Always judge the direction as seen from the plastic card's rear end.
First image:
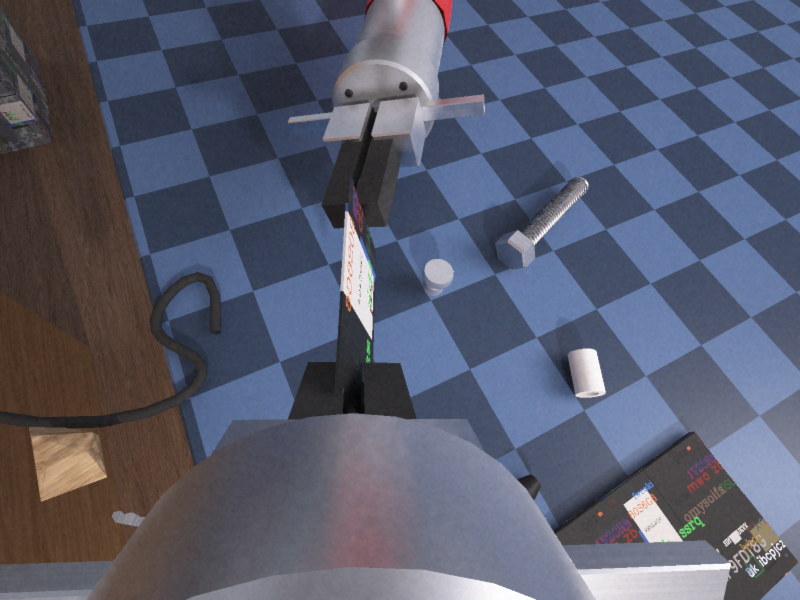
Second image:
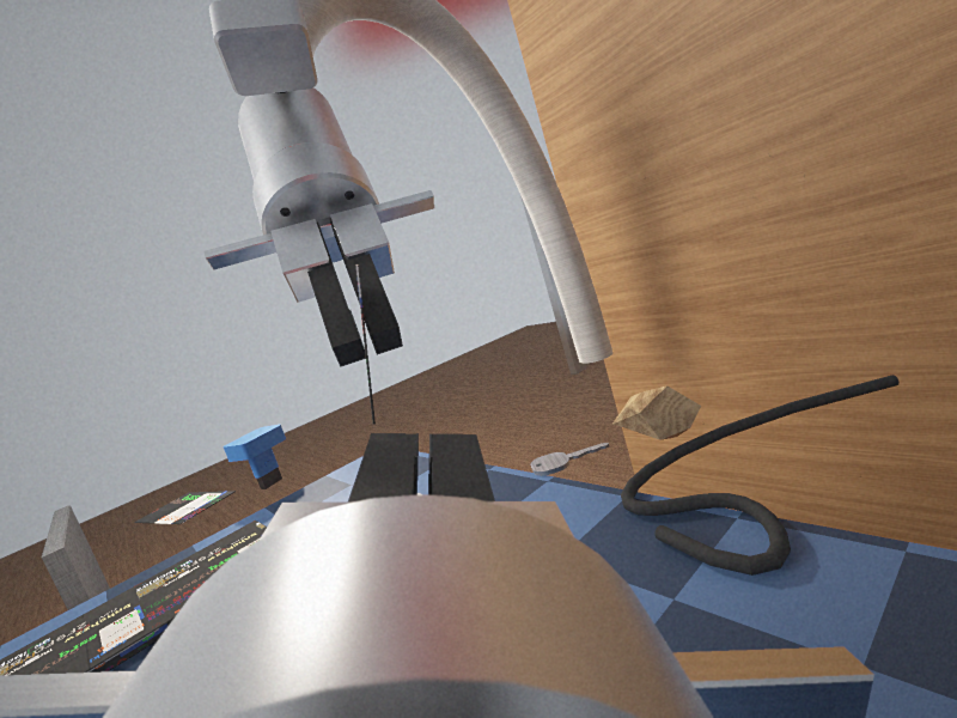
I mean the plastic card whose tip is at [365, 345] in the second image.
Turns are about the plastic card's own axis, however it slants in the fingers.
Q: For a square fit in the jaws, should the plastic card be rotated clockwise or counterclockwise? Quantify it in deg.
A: 13° clockwise
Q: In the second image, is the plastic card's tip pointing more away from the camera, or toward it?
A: Toward
